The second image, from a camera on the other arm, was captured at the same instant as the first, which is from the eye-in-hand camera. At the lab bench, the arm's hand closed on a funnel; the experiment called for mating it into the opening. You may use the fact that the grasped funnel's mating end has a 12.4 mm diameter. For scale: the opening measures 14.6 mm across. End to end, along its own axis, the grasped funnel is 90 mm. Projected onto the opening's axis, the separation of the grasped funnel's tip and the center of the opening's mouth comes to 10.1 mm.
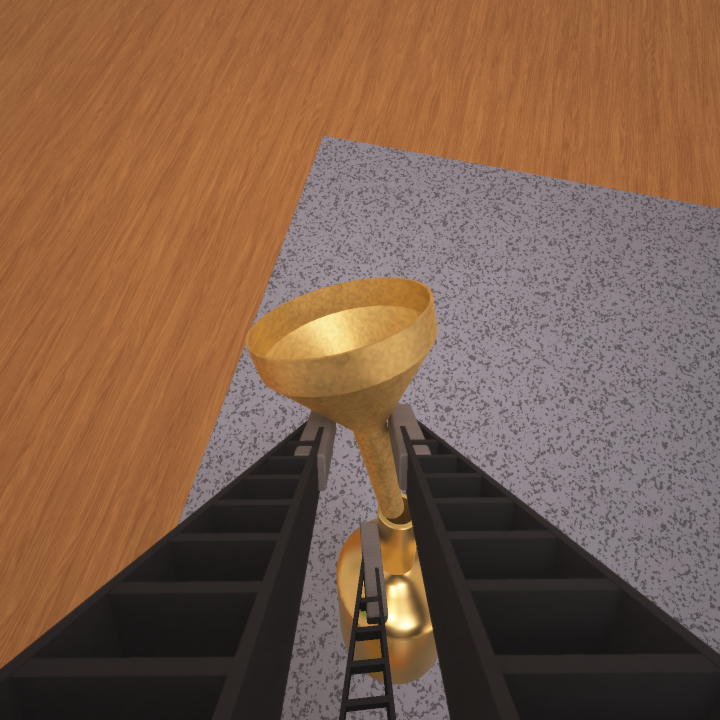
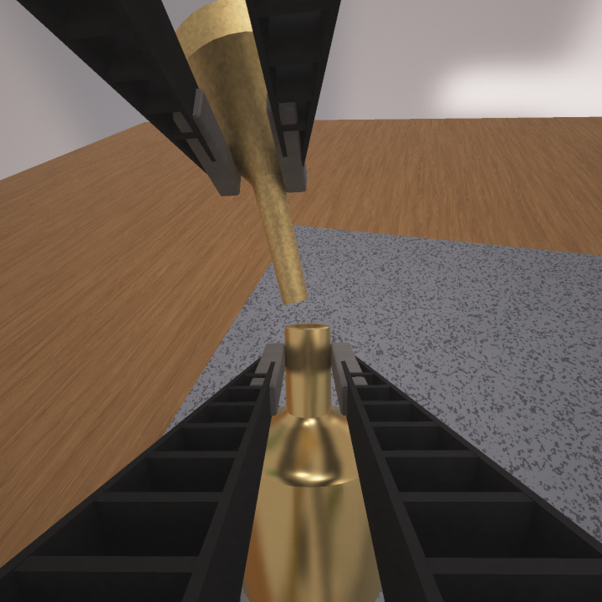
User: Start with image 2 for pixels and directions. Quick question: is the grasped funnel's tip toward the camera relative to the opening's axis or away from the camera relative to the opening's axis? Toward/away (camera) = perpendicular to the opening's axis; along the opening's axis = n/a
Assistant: toward
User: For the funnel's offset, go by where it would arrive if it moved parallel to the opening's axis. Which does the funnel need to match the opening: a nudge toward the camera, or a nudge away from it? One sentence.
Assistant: It needs a nudge away from the camera.
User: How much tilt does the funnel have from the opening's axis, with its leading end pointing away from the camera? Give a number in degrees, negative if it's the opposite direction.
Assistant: 0
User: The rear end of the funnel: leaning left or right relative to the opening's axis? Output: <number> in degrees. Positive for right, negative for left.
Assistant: -12
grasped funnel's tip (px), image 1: [392, 507]
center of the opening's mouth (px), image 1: [398, 509]
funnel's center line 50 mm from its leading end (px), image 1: [367, 417]
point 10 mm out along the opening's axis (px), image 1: [399, 494]
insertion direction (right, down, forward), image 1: [0.01, 0.88, 0.48]
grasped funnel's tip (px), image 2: [295, 302]
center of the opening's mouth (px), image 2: [307, 325]
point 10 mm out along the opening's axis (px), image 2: [307, 301]
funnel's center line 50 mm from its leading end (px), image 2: [266, 176]
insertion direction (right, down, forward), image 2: [0.02, 1.00, 0.02]
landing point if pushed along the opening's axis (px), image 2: [296, 327]
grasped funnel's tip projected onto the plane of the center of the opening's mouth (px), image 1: [391, 523]
